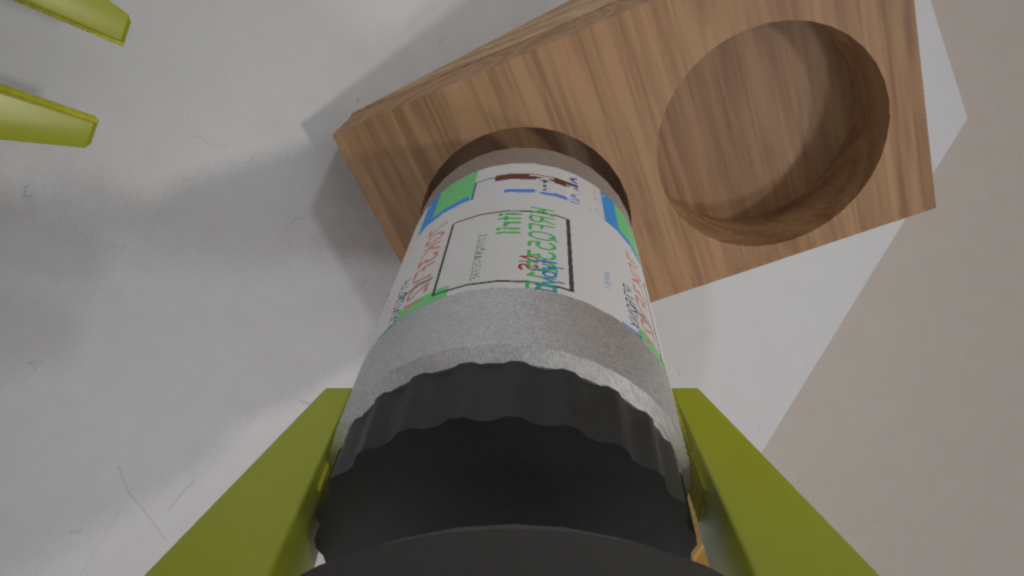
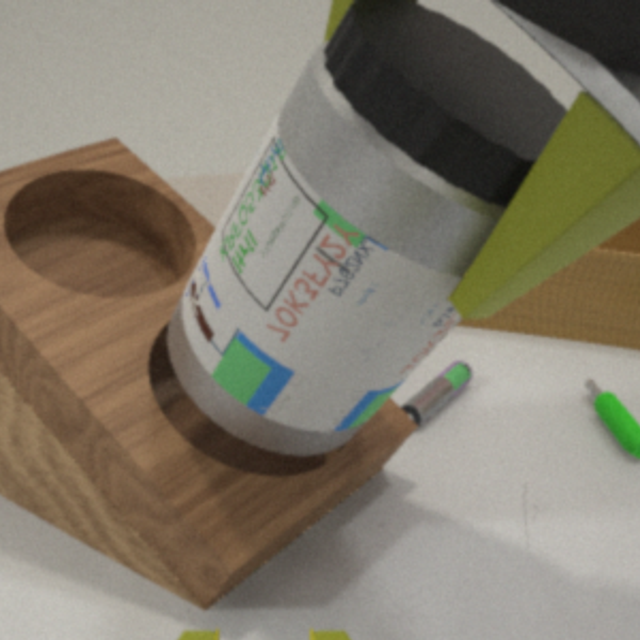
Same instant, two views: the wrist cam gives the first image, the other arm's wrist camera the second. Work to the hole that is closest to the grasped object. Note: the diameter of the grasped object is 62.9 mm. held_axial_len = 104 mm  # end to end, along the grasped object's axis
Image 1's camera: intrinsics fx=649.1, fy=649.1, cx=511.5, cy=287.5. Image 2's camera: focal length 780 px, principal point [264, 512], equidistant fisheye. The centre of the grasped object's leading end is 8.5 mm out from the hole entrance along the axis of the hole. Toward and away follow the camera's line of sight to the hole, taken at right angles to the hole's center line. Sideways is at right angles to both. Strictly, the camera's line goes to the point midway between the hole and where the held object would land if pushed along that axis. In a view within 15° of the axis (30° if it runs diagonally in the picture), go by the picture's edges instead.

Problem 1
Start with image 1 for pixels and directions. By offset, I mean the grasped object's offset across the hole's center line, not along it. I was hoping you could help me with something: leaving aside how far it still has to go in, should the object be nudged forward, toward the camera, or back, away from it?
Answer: forward
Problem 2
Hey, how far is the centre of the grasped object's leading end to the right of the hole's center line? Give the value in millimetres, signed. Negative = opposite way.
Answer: -0.3
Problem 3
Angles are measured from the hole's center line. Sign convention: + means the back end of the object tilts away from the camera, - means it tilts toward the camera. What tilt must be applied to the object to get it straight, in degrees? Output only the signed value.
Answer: -3
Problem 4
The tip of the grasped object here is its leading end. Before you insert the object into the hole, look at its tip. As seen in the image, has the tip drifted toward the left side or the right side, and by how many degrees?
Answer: The right side, 2 degrees
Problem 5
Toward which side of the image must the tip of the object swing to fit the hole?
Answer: Left
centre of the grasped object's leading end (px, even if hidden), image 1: [524, 248]
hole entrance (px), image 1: [525, 232]
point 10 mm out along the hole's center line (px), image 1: [525, 246]
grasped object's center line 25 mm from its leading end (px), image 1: [521, 293]
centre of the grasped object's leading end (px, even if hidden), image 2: [269, 365]
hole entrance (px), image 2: [255, 383]
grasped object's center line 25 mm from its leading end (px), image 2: [308, 309]
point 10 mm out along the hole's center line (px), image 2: [266, 361]
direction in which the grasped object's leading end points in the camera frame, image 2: [-0.41, 0.46, 0.79]
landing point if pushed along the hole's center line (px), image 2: [259, 383]
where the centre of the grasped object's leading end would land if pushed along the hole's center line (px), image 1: [524, 236]
